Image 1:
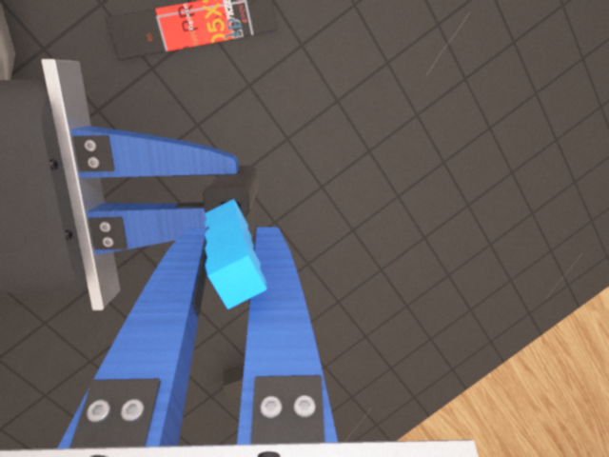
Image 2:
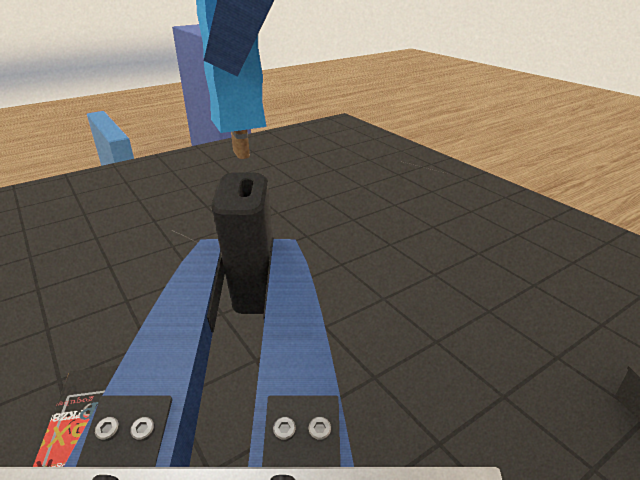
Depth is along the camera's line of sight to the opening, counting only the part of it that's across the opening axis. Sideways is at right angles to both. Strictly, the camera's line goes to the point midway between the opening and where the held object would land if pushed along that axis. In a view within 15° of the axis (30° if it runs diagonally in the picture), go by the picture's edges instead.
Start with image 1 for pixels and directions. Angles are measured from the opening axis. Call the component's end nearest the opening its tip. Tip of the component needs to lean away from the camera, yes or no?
No
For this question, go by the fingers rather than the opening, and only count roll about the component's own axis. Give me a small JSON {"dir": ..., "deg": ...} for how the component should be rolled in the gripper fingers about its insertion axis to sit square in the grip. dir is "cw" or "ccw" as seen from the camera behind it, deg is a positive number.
{"dir": "cw", "deg": 23}
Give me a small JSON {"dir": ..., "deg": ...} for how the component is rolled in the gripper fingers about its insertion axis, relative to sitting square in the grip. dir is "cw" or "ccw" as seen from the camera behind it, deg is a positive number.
{"dir": "ccw", "deg": 23}
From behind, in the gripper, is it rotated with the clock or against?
against
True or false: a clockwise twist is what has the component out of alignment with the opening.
False
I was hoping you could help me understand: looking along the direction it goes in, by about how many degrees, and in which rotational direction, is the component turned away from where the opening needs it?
23° counterclockwise
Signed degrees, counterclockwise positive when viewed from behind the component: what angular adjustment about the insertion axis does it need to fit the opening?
-23
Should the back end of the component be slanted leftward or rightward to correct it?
It should be slanted leftward.
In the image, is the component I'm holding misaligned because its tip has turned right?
No
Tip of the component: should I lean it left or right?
Right.
